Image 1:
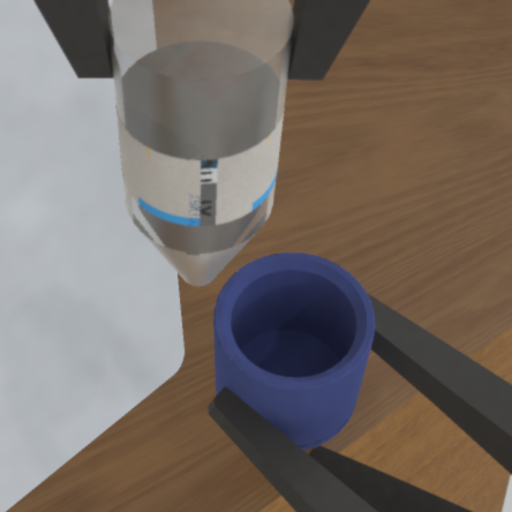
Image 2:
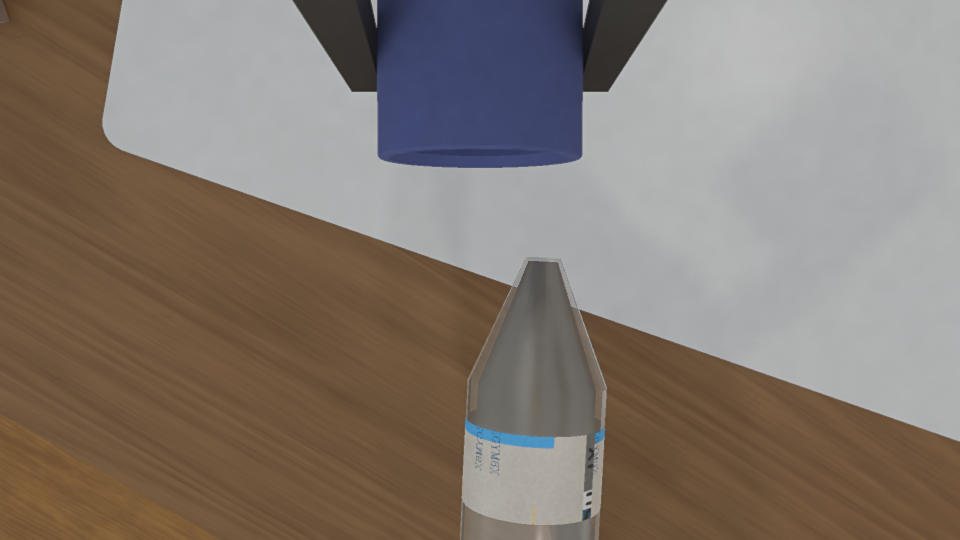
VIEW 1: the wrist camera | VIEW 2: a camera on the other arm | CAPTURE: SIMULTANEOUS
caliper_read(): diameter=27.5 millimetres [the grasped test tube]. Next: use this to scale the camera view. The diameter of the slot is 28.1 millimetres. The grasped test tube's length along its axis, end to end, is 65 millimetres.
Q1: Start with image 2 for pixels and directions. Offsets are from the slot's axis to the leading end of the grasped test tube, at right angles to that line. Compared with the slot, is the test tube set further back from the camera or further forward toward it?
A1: Further back
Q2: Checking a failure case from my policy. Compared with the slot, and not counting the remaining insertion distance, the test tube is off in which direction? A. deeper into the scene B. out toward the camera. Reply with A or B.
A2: A
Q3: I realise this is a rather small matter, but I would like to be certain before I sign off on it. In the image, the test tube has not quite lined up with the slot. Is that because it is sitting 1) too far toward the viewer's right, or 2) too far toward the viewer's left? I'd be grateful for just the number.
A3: 1
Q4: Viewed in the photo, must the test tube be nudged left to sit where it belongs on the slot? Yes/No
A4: Yes
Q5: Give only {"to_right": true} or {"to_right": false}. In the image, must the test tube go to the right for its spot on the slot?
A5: {"to_right": false}
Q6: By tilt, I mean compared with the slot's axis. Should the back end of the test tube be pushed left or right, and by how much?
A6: Right, 3°
